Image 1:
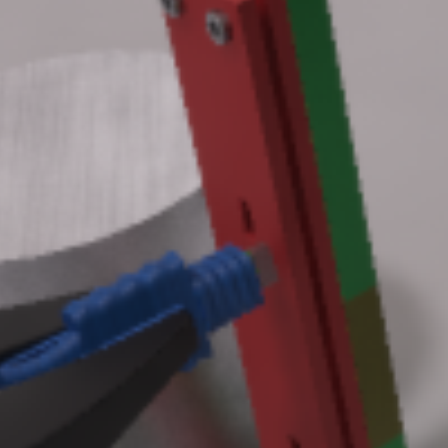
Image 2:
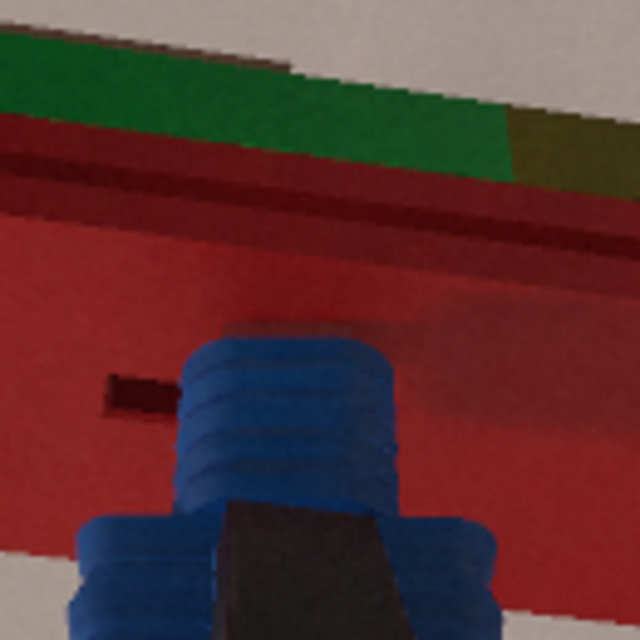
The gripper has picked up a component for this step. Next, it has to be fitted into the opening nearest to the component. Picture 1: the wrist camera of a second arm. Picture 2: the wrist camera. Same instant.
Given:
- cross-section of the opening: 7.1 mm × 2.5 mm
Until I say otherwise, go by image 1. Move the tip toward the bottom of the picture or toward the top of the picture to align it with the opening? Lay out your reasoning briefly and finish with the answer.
Tip at (271, 260), opening at (247, 220)
Gap along the axis ≈ 0.5 mm
Pushed straight in, it lands at (273, 259)
Its miss has a component of 47.0 px toward the bottom of the picture
Scale that way ≈ 6.18 px/mm
Offset = 47.0 / 6.18 = 7.6 mm
Answer: up
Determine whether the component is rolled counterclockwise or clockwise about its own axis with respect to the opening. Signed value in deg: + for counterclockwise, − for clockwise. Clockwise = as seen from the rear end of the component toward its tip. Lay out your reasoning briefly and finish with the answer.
Across its tip, its midline runs from (265, 242) to (276, 278)
Matched to the opening, that would run from (267, 243) to (274, 277)
So it's rolled about 9° counterclockwise
Answer: 9
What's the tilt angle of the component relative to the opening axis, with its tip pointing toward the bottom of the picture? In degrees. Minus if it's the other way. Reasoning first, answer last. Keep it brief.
Tip at (271, 260)
10 mm back along its center line: (217, 289)
If it were straight, that would be at (217, 289)
The difference has a component of 0.0 px toward the bottom of the picture
At about 6.34 px/mm, that's 0.0 / 6.34 = 0.0 mm
Its rear end leans asin(0.0 / 10) = 0° that way
Answer: 0
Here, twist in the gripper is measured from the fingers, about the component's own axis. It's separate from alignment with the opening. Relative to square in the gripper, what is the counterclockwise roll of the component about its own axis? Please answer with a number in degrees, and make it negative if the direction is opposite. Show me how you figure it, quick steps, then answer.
Across its tip, its midline runs from (265, 242) to (276, 278)
Square in the fingers, that would run from (267, 243) to (274, 277)
So it's rolled about 9° counterclockwise
Answer: 9
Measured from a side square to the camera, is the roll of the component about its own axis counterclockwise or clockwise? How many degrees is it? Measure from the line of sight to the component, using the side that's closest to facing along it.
Can't tell exactly from this view: somewhere between 71° clockwise and 20° clockwise. A closer look or another angle would help.
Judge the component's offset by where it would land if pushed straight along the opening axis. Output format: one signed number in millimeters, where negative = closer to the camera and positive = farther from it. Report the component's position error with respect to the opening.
-2.1
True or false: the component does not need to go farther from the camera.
False
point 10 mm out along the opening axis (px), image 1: (193, 248)
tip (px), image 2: (288, 337)
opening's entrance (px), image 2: (178, 404)
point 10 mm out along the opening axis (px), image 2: (167, 547)
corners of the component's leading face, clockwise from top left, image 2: (222, 322), (354, 323), (353, 351), (223, 350)
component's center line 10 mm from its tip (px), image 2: (286, 481)
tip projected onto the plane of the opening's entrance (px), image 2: (288, 330)
